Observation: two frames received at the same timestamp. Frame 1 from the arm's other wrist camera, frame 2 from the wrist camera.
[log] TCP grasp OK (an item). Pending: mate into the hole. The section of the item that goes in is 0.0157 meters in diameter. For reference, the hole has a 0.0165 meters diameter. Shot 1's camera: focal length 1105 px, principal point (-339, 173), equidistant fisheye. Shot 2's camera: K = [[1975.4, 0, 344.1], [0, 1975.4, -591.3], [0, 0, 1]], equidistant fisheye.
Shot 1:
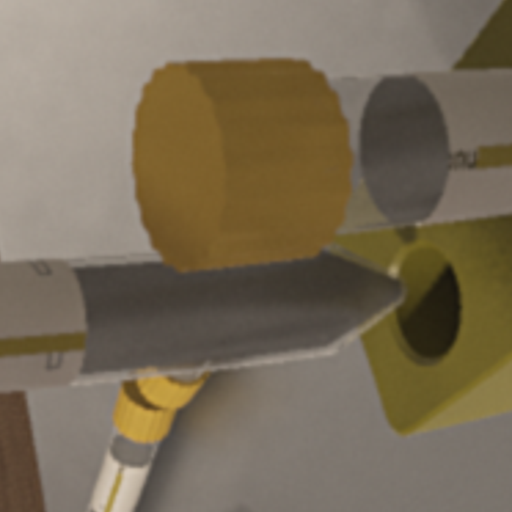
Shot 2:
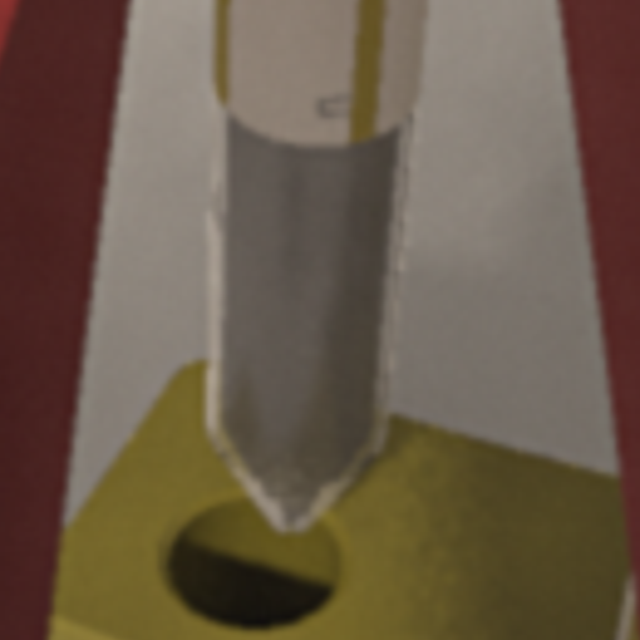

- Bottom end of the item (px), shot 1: (398, 289)
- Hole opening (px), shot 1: (422, 303)
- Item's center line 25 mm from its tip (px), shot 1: (258, 304)
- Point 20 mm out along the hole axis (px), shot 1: (316, 319)
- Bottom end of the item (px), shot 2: (291, 516)
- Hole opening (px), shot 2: (255, 556)
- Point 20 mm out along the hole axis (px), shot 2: (252, 424)
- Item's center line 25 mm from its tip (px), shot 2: (301, 339)
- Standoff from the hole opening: 6.1 mm
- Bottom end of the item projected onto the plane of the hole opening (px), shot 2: (291, 555)
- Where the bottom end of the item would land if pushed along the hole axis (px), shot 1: (429, 284)

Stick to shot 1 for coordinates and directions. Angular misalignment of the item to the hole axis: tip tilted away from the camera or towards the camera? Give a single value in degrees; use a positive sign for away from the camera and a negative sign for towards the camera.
1

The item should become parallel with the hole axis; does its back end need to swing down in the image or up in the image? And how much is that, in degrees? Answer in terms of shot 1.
1° down

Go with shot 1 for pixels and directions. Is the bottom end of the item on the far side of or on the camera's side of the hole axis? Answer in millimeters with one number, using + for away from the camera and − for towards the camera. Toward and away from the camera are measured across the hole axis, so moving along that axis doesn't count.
-2.2
